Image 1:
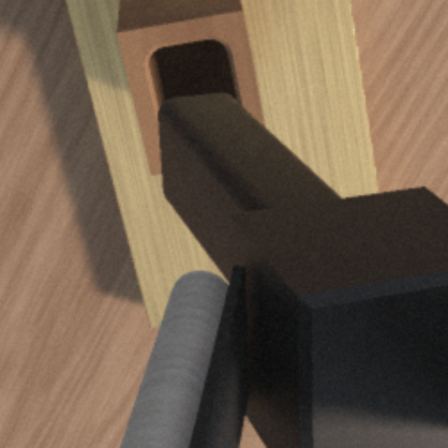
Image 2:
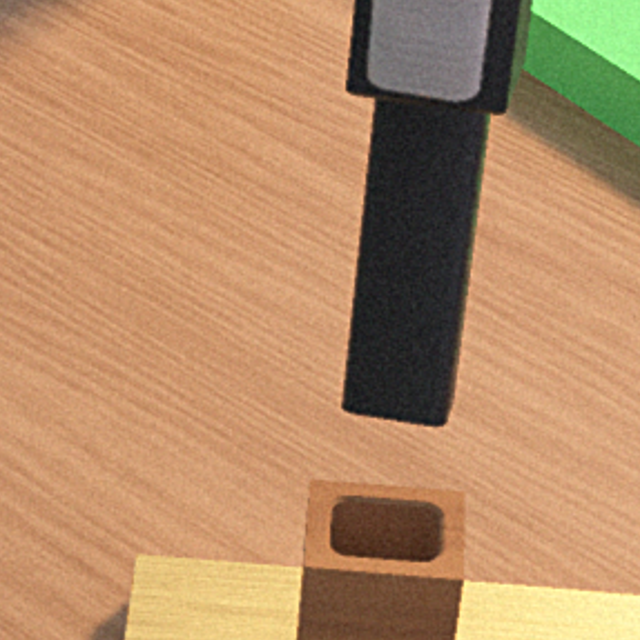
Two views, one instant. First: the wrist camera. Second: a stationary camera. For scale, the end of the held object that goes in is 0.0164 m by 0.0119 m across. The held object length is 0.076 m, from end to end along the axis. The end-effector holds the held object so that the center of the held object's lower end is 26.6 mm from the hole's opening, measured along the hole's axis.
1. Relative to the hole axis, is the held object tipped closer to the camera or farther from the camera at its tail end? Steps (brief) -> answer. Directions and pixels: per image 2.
If it were straight, the held object would be seen about 50° from end-on
It's seen about 64° from end-on
Its tail end leans 64 - 50 = 14° farther from the camera, so its tip points closer to the camera
Final answer: Farther

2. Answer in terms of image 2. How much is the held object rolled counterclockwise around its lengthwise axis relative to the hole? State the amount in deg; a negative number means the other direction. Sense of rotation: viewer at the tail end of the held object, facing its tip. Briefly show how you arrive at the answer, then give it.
Across its tip, its midline runs from x=345, y=395 to x=450, y=412
Matched to the hole, that would run from x=344, y=399 to x=451, y=409
So it's rolled about 9° clockwise
Final answer: -9

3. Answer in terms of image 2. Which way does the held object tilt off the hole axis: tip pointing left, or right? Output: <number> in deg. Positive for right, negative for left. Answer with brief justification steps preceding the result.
Tip at x=397, y=404
30 mm back along its center line: x=418, y=225
If it were straight, that would be at x=415, y=249
The difference has a component of 1.0 px right
At about 6.81 px/mm, that's 1.0 / 6.81 = 0.1 mm
Its tail end leans asin(0.1 / 30) = 0° that way
Final answer: 0
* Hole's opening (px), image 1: x=195, y=95
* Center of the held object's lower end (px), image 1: x=199, y=148
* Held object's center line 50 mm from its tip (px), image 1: x=318, y=281
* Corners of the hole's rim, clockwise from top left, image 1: x=145, y=51, x=224, y=37, x=244, y=137, x=168, y=151
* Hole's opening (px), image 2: x=385, y=528
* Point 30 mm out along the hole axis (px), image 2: x=401, y=386
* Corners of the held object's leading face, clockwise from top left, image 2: x=351, y=379, x=455, y=396, x=445, y=429, x=338, y=412
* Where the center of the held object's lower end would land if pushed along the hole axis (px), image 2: x=383, y=529
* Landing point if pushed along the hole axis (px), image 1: x=194, y=93

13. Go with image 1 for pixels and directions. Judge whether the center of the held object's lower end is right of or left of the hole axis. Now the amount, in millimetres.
Left, 0.2 mm

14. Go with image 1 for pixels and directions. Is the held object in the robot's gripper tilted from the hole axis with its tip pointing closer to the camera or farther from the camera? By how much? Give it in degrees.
Farther, 1°

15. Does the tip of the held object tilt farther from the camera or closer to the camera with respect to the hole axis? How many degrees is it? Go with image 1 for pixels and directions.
Farther, 1°
